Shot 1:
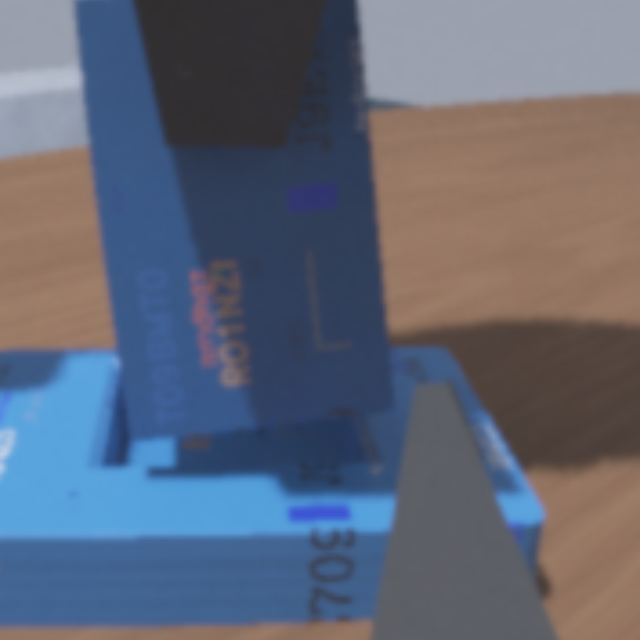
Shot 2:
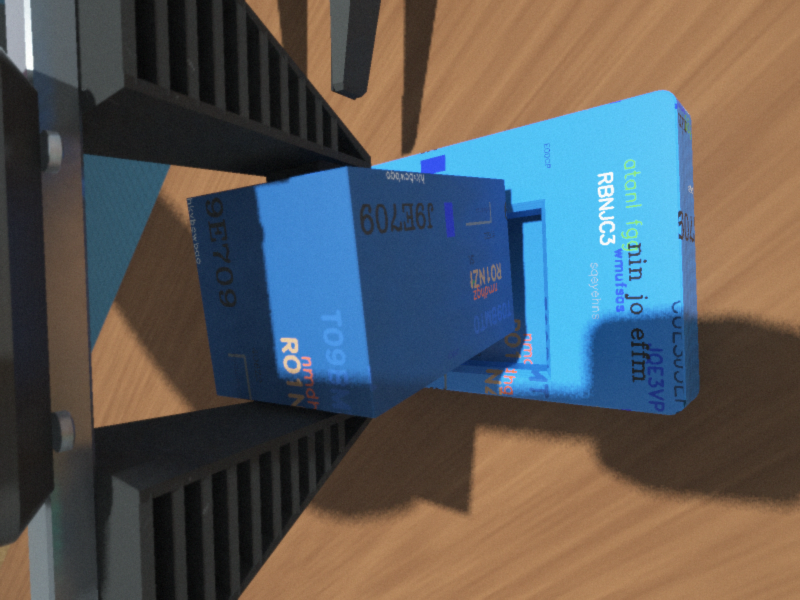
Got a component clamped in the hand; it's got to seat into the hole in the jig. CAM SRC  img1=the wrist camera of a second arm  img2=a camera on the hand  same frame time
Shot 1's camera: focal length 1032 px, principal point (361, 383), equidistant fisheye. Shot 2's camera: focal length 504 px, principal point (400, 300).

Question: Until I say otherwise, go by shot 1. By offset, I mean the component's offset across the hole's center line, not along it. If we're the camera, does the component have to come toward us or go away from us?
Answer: away from us
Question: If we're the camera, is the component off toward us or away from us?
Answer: toward us
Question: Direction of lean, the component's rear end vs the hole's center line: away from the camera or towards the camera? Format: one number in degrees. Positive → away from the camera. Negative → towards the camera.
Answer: 8
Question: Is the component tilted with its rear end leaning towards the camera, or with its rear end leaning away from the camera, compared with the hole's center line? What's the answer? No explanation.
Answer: Away
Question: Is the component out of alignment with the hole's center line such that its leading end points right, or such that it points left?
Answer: Right
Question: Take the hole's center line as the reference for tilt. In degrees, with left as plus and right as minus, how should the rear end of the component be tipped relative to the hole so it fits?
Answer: -7°
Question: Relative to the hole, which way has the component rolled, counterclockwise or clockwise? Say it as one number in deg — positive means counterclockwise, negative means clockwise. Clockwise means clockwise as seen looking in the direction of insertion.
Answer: -1
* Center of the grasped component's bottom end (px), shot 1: (260, 391)
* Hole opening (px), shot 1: (231, 405)
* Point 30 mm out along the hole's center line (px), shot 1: (232, 249)
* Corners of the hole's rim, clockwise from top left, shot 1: (119, 361), (337, 359), (369, 457), (99, 462)
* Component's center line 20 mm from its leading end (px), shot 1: (247, 280)
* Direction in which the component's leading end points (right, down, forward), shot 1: [0.09, 0.96, 0.27]
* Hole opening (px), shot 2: (470, 292)
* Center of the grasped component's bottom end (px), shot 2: (443, 260)
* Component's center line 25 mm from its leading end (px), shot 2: (398, 270)
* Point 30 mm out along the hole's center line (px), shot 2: (408, 295)
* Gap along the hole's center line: 7 mm
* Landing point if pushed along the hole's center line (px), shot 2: (455, 260)
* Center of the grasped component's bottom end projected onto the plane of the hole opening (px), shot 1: (260, 427)
